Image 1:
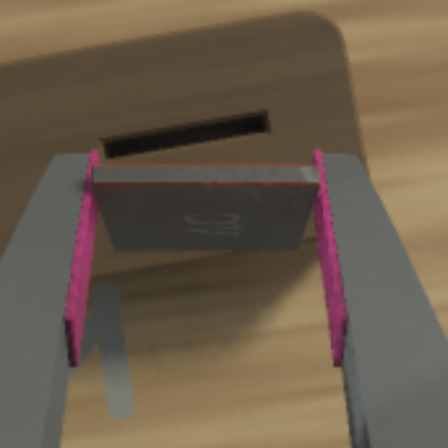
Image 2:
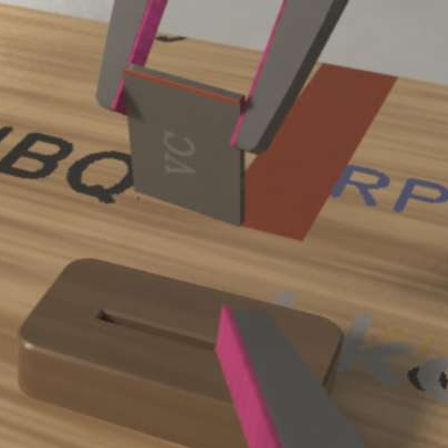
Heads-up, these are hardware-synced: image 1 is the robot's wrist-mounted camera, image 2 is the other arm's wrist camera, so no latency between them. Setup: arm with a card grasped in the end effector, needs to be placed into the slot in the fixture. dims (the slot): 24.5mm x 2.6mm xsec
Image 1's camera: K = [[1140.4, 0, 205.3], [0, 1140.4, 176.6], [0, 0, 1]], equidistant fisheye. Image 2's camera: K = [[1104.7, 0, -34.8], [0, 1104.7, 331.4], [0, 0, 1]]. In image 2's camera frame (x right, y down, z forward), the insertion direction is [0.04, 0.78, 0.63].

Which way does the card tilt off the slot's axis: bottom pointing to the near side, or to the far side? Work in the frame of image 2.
far side

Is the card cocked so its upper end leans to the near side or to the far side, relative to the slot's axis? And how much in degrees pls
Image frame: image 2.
near side, 13°

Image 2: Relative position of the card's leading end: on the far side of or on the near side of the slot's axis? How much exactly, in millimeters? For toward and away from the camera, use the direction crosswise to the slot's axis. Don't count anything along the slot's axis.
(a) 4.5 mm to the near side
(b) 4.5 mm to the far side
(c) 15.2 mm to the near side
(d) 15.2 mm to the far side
d

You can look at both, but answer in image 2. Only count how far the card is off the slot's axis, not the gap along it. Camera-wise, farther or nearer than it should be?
Farther

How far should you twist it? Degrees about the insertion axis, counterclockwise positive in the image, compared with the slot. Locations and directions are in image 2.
+10

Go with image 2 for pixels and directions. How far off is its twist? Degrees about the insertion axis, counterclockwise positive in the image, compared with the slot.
-10

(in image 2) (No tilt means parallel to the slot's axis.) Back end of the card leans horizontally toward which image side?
Left

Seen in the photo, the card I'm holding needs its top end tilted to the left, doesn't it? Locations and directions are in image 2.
No

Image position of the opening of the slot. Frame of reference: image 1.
x=184, y=136

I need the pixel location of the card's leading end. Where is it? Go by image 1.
x=206, y=243

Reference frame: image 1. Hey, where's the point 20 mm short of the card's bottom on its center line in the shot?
x=205, y=204

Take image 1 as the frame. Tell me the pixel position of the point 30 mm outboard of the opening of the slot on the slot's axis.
x=179, y=120

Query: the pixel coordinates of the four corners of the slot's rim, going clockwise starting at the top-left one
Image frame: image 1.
x=102, y=142, x=263, y=114, x=266, y=131, x=105, y=159

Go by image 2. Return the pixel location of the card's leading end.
x=188, y=206

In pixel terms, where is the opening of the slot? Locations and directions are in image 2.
x=157, y=329

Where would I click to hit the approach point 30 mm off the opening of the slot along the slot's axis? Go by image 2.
x=168, y=205

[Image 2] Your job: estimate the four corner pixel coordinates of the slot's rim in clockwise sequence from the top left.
x=104, y=310, x=217, y=341, x=213, y=349, x=99, y=317

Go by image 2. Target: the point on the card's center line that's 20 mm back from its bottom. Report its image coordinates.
x=184, y=131

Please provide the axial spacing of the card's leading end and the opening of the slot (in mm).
20.5 mm

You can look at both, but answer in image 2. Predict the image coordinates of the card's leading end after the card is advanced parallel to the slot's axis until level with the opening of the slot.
x=180, y=287

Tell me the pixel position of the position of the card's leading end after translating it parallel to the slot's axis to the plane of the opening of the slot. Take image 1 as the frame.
x=206, y=240

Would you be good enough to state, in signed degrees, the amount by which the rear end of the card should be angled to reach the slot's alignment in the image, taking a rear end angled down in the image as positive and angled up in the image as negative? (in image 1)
+14°

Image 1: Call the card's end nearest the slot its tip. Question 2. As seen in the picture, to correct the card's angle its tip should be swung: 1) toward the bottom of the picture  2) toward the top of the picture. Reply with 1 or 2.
2
